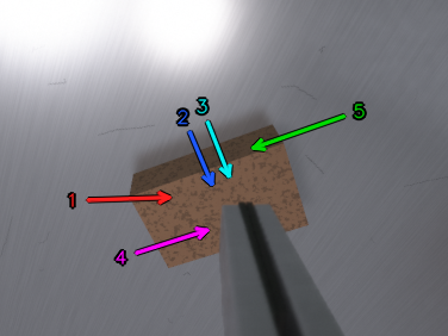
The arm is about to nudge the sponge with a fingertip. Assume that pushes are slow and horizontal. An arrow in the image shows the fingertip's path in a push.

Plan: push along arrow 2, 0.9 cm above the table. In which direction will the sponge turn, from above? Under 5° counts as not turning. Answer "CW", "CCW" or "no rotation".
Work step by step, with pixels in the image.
The push goes from (189, 132) to (211, 184).
In the image, it goes mostly down.
The center of mass is at (218, 198).
The push's line passes through the center of mass.
Pushing down, through the center of mass, slides it with almost no turn.
Answer: no rotation
